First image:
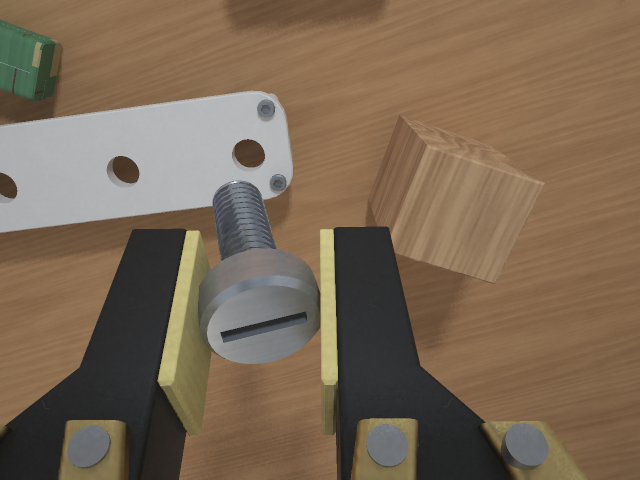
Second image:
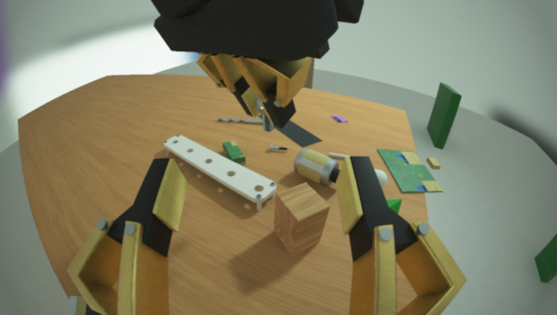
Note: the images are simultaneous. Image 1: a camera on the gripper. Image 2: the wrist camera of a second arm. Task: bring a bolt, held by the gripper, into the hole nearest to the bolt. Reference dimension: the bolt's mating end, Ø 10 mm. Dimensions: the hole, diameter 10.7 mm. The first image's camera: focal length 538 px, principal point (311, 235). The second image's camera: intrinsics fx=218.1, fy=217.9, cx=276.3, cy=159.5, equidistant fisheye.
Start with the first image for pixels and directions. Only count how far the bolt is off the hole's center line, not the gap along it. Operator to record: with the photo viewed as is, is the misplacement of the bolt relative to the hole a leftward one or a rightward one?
Rightward

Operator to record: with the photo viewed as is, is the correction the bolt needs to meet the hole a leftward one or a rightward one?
Leftward

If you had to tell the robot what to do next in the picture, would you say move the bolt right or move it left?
I'd say move it left.

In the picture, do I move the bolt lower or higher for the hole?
Move it lower in the picture.

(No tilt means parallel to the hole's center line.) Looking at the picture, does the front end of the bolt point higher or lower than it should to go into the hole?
higher

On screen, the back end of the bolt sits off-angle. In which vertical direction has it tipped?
Down

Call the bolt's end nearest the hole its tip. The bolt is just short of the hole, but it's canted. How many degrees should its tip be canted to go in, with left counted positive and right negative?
-14°

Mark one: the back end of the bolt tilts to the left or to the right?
right
